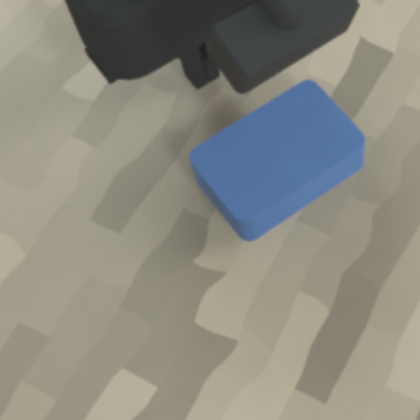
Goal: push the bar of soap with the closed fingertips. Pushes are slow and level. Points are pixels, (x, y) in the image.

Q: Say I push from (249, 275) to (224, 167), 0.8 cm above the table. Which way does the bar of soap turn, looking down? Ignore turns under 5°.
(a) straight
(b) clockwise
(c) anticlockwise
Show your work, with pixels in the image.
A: In the image, it goes mostly up.
The center of mass is at (279, 158).
The push's line passes left of the center of mass.
Pushing up, left of the center of mass, turns it clockwise.
Answer: b
